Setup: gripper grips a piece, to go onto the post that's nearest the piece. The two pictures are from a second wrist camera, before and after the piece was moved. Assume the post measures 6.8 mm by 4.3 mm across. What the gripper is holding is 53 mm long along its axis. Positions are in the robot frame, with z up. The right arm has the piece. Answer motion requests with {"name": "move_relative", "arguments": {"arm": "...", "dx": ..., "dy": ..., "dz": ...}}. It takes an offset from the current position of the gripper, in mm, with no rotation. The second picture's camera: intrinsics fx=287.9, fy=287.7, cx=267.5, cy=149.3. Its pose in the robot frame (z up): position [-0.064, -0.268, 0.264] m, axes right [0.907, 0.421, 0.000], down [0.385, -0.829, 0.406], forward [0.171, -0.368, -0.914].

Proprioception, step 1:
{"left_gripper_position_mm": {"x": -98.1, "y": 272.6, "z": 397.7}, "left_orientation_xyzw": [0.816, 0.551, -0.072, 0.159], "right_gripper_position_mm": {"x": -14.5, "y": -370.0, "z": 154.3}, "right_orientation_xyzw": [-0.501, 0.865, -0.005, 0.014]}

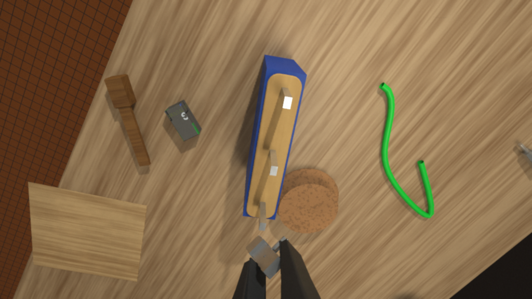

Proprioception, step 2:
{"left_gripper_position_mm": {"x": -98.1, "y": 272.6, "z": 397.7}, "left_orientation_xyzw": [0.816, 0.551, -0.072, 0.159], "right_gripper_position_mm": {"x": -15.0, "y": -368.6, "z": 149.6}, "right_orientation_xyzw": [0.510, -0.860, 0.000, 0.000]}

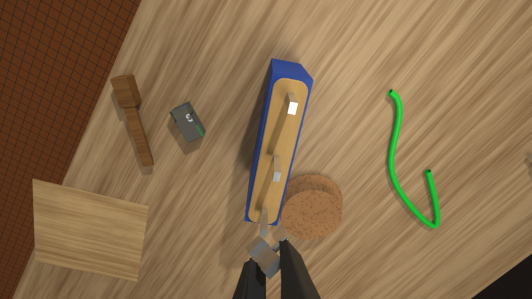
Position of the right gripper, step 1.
{"x": -14.5, "y": -370.0, "z": 154.3}
